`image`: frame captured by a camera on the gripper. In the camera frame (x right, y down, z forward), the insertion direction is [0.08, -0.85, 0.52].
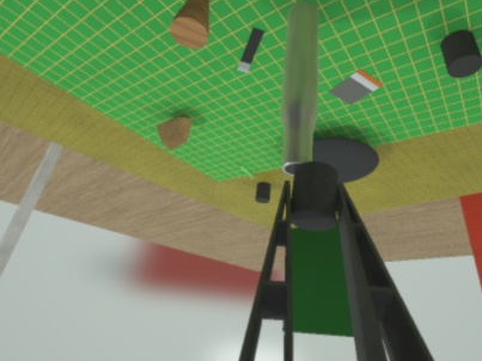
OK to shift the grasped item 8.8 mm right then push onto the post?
Not yet. That move goes the wrong way. Tilt the grasped item's back end 4 degrees right and 5 degrees away from the camera, pivoting on its leading end. Move the grasped item 8.8 mm left. Then slide it straight on.
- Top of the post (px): (296, 169)
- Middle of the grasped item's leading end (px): (316, 173)
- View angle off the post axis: 63 degrees
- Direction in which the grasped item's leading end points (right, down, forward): [0.16, -0.80, 0.58]
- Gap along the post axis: 1.5 mm
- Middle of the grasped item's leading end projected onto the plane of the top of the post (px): (316, 170)
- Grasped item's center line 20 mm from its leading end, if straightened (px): (316, 215)
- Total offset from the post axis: 8.8 mm
